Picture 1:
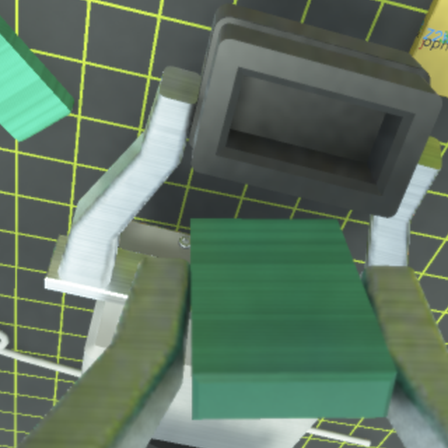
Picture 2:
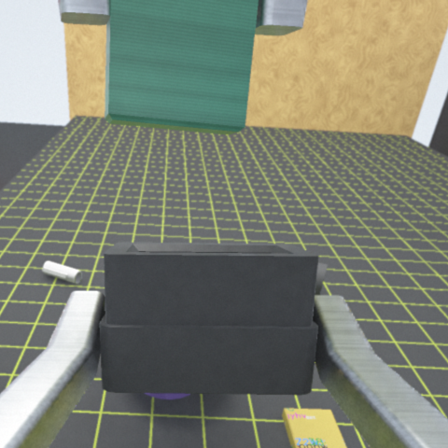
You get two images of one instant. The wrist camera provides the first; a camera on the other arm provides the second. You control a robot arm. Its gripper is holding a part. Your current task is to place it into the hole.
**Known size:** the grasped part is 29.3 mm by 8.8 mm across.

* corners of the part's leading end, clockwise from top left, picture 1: (195, 220), (330, 221), (327, 250), (195, 250)
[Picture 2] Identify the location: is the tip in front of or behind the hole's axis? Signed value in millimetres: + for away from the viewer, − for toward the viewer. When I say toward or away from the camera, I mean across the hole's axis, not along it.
-14.9
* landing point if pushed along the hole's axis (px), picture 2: (172, 254)
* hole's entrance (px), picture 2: (207, 248)
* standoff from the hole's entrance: 27.3 mm
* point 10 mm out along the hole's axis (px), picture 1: (318, 150)
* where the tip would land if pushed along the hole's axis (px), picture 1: (257, 184)
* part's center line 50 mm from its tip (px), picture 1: (293, 399)
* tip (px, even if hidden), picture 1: (262, 236)
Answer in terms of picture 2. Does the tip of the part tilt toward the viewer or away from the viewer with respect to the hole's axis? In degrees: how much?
away, 0.6 degrees
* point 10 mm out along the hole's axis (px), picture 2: (208, 209)
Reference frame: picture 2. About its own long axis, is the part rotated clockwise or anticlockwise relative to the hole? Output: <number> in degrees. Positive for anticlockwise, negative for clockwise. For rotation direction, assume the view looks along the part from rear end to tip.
12.9
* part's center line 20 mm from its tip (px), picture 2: (180, 21)
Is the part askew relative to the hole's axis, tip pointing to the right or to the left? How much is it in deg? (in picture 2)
left, 3.1 degrees
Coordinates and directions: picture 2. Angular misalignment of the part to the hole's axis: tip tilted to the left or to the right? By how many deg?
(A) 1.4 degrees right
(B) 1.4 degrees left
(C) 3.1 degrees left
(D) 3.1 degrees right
C
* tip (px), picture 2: (174, 127)
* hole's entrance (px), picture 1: (313, 134)
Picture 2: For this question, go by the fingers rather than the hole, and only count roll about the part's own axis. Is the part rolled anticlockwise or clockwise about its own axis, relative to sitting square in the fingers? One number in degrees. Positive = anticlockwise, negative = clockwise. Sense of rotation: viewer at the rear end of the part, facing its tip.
0.0
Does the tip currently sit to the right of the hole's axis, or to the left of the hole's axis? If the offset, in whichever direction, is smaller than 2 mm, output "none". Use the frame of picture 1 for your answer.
left
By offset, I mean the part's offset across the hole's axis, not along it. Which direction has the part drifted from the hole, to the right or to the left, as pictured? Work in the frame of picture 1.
It has drifted to the left.
